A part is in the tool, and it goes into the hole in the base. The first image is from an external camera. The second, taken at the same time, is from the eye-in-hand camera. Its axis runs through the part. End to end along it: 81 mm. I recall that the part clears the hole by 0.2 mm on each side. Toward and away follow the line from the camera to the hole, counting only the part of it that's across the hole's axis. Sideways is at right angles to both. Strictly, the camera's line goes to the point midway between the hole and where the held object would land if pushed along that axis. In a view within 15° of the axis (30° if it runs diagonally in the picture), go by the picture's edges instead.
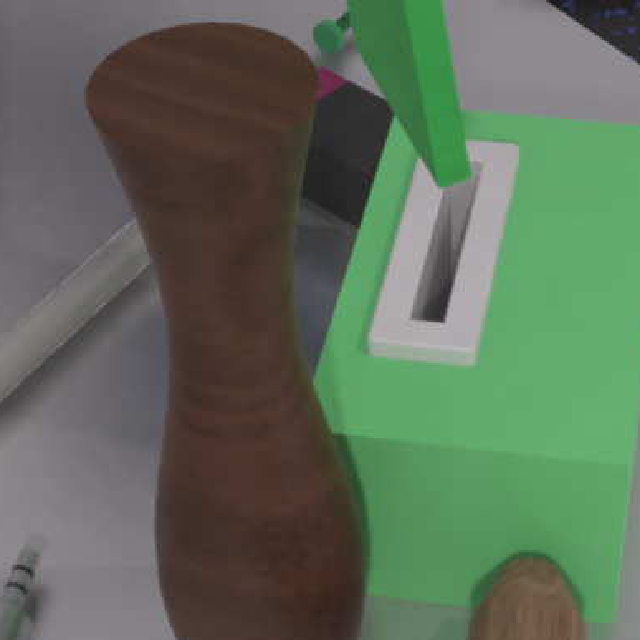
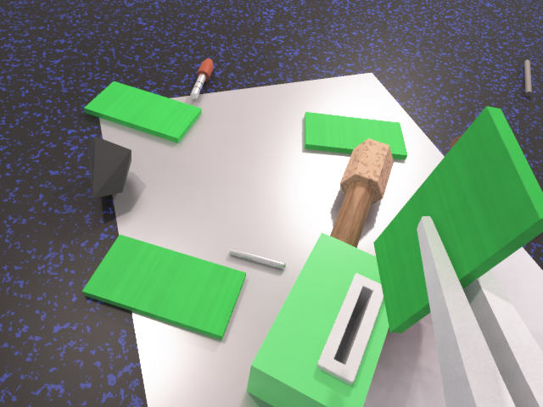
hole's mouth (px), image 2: x=354, y=322
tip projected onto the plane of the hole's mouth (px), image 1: x=414, y=259
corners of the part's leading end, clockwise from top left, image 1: x=356, y=51, x=386, y=41, x=472, y=179, x=439, y=190

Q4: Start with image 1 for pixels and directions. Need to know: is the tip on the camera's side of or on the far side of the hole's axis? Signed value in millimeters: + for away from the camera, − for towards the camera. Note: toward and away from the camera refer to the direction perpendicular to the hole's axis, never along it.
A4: -6

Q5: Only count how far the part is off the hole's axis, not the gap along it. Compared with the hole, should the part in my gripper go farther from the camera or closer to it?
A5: It should go farther from the camera.
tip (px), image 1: x=411, y=111
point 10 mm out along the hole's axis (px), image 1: x=447, y=185
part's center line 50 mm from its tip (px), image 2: x=454, y=219
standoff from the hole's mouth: 28 mm
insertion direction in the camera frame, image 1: [0.01, 0.68, 0.74]

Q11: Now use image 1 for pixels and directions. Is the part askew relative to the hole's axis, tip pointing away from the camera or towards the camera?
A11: towards
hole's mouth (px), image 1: x=447, y=235

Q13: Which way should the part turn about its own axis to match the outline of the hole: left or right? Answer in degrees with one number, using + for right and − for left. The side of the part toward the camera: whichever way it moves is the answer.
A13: -28.0

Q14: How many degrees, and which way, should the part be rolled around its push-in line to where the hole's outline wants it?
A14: 28.0° clockwise.
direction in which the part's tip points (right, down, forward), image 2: [-0.23, 0.58, 0.78]
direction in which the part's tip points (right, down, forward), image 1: [0.16, 0.69, 0.71]
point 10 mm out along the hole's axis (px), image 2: x=360, y=313
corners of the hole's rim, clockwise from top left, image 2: x=363, y=285, x=373, y=290, x=345, y=364, x=334, y=358
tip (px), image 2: x=386, y=285
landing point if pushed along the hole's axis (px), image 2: x=367, y=314
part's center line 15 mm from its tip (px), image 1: x=394, y=22

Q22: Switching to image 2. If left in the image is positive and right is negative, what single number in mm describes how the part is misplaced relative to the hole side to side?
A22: -3 mm

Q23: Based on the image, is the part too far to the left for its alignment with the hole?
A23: No

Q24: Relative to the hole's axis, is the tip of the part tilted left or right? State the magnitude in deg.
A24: left, 8.2°

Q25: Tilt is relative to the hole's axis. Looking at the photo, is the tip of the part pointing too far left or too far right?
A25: It's pointing too far left.
